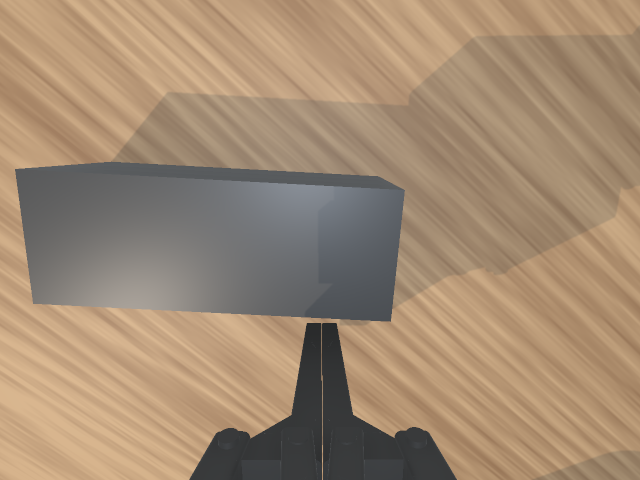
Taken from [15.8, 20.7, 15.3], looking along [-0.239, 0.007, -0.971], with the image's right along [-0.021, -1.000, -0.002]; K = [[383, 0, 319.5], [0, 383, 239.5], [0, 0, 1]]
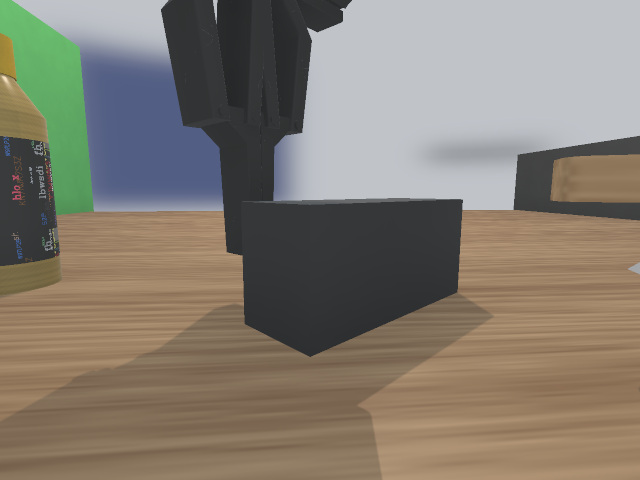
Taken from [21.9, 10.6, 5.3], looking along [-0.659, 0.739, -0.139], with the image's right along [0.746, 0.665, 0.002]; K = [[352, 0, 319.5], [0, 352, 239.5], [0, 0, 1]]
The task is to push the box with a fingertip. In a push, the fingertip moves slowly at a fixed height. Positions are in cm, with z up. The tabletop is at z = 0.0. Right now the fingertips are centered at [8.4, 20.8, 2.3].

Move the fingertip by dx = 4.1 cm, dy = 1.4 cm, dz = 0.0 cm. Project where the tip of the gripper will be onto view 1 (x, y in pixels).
[279, 244]

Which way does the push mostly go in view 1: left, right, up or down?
up

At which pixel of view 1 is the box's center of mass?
[231, 230]

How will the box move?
It slides, and turns counterclockwise by about 20° (seen from above).

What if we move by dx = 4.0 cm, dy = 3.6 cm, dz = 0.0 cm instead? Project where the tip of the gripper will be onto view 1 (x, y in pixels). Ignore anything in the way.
[216, 250]
